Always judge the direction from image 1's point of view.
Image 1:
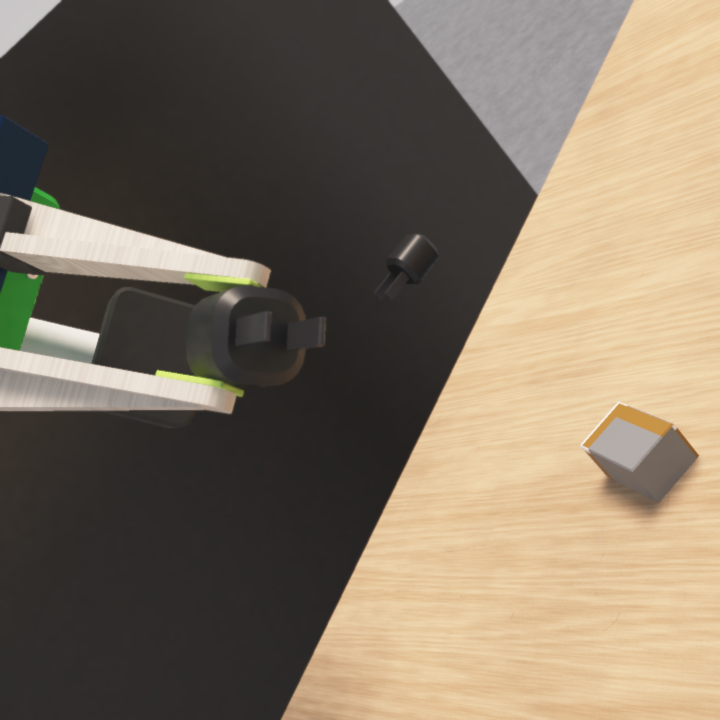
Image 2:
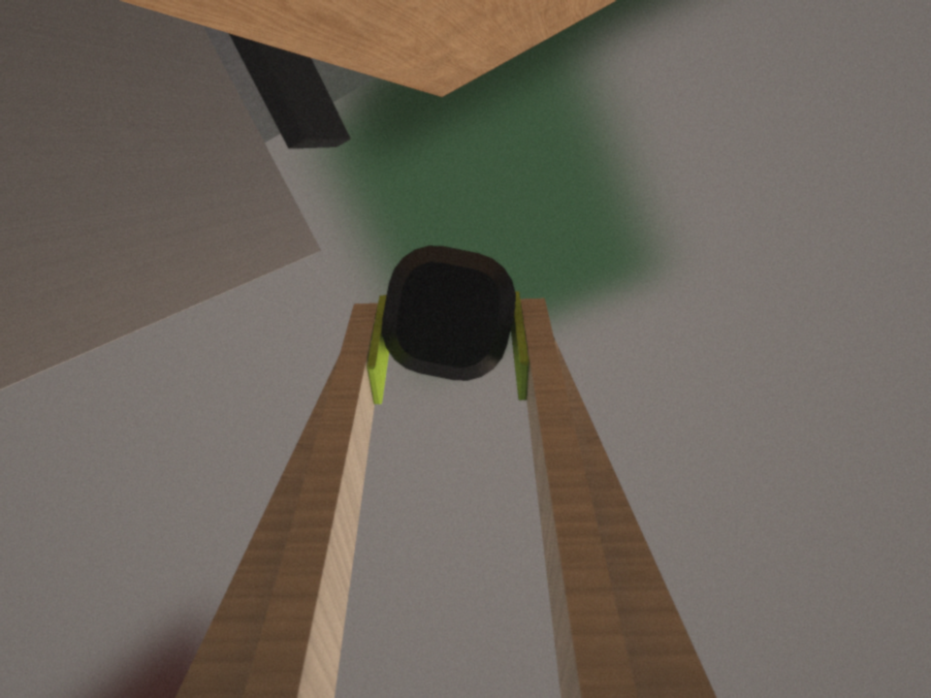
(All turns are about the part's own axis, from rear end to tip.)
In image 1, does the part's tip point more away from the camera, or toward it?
toward

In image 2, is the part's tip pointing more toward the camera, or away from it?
away

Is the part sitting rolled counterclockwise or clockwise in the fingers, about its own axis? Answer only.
counterclockwise
